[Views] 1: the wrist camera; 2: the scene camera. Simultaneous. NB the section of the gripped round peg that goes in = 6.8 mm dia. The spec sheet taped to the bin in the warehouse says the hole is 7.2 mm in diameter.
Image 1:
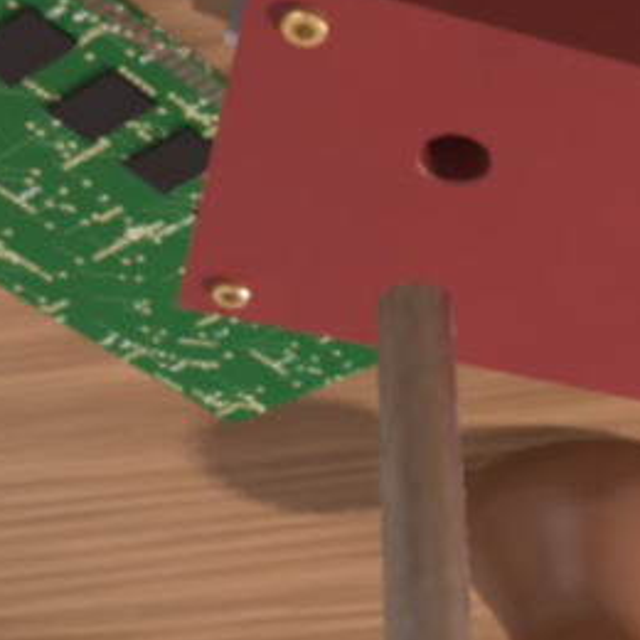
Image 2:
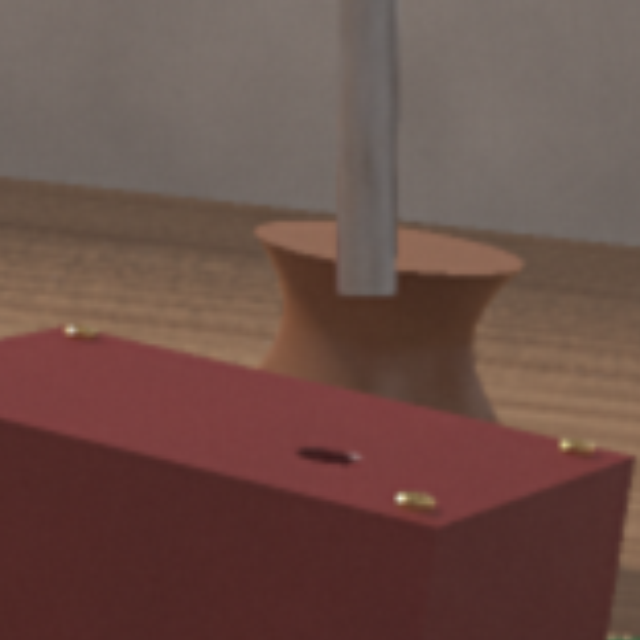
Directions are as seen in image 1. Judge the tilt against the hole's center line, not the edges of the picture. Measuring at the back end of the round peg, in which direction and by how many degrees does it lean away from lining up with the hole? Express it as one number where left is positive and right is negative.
-7°

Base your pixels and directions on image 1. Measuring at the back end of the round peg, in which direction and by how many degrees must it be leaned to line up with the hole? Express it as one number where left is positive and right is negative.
+7°

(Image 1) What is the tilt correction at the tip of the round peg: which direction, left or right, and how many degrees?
Right, 7°

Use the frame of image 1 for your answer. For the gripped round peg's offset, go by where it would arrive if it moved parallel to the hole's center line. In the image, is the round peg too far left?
Yes

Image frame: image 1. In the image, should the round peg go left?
No

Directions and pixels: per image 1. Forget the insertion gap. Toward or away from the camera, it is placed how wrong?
Too much toward the camera

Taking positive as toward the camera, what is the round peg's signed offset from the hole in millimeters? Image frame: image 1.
+2.2 mm
